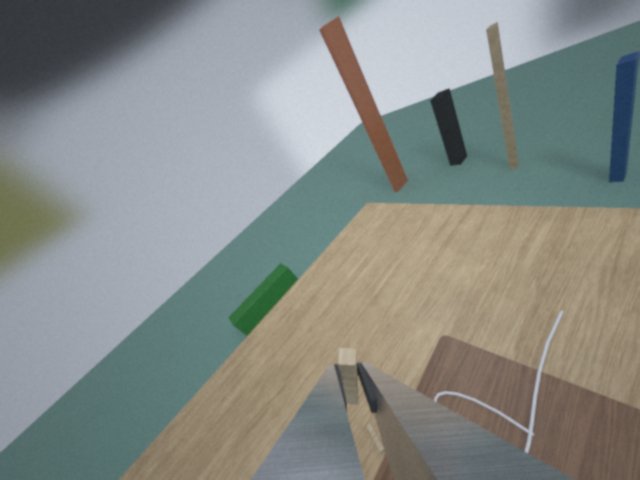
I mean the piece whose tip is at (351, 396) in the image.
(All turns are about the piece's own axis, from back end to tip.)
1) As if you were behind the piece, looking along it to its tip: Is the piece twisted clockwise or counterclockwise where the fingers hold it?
Clockwise
